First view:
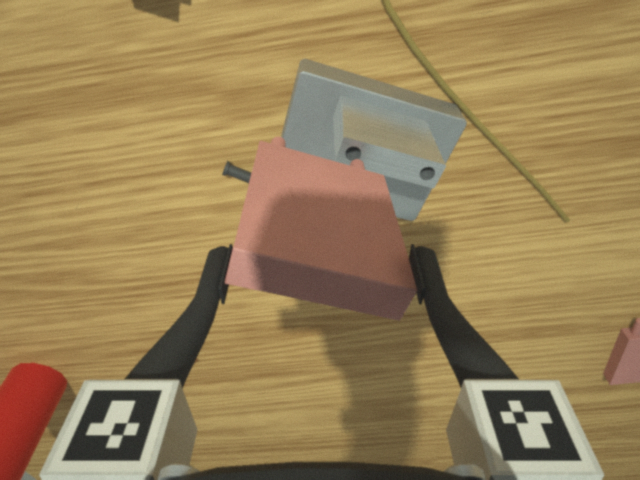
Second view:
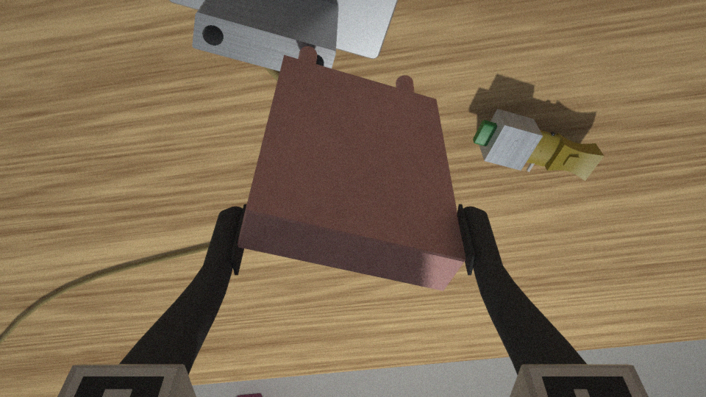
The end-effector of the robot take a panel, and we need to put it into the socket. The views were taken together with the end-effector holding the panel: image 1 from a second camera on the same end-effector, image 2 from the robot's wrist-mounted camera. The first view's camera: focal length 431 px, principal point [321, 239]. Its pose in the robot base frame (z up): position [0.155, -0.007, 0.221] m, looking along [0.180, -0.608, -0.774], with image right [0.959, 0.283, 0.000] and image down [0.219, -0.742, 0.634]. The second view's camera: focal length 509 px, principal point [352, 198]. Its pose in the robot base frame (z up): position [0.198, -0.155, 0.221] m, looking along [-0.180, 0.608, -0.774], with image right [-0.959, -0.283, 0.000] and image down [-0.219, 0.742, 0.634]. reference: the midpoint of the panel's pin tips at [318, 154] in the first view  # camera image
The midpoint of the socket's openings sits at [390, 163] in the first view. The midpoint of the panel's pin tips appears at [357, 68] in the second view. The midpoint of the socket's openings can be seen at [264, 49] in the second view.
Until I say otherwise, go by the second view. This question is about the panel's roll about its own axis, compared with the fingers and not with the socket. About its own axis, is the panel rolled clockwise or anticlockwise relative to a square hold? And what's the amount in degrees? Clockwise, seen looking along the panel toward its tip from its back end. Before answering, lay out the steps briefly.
Across its tip, its midline runs from [299, 51] to [412, 84]
Square in the fingers, that would run from [298, 67] to [416, 68]
So it's rolled about 17° clockwise
So: clockwise, 17°

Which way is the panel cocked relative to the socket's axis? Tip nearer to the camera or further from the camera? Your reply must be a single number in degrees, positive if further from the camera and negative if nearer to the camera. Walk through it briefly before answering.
Tip at [357, 68]
50 mm back along its center line: [354, 166]
If it were straight, that would be at [358, 155]
The difference has a component of 11.2 px further from the camera
At about 3.31 px/mm, that's 11.2 / 3.31 = 3.4 mm
Its back end leans asin(3.4 / 50) = 4° that way, so its tip points nearer to the camera
So: -4

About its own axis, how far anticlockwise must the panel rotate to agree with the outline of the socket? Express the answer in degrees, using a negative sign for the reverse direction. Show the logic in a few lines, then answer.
Across its tip, its midline runs from [299, 51] to [412, 84]
Matched to the socket, that would run from [299, 52] to [412, 83]
So it's rolled about 1° clockwise
So: 1

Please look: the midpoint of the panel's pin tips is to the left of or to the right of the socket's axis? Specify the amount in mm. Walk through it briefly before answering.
Tip at [357, 68], socket at [264, 49]
Gap along the axis ≈ 2.0 mm
Pushed straight in, it lands at [357, 65]
Its miss has a component of 94.2 px to the right
Scale that way ≈ 3.11 px/mm
Offset = 94.2 / 3.11 = 30.3 mm
So: right, 30.3 mm
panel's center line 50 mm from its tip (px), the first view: [320, 223]
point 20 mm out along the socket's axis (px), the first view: [397, 190]
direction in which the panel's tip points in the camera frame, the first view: [-0.02, -0.58, 0.81]
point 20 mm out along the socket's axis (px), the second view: [255, 77]
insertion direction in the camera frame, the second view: [0.00, -0.63, 0.77]
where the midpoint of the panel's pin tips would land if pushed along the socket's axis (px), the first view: [318, 151]

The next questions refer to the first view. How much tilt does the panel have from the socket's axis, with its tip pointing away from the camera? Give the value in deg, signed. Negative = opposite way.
4

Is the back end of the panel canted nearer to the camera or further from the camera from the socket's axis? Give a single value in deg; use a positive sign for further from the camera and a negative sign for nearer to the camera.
-4
